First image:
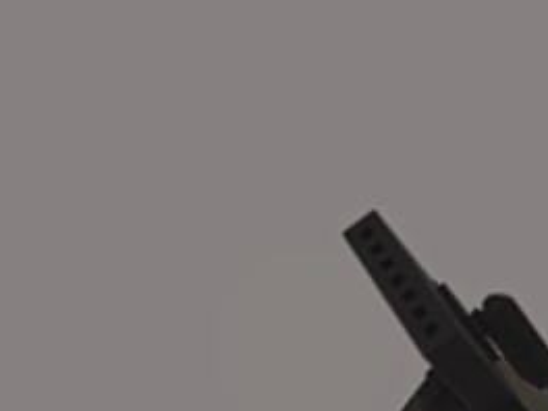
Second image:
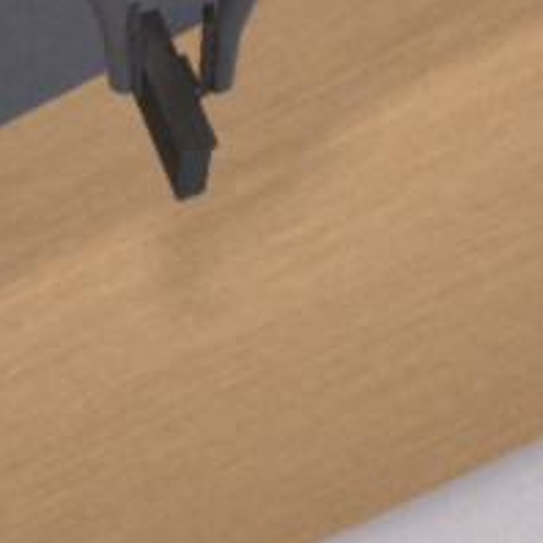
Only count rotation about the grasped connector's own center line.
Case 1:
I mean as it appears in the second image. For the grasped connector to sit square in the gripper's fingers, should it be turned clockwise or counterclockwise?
Clockwise
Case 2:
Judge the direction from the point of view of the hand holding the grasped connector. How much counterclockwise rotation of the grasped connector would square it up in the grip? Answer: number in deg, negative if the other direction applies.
-21
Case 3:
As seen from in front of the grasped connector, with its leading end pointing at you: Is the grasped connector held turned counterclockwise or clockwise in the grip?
Clockwise
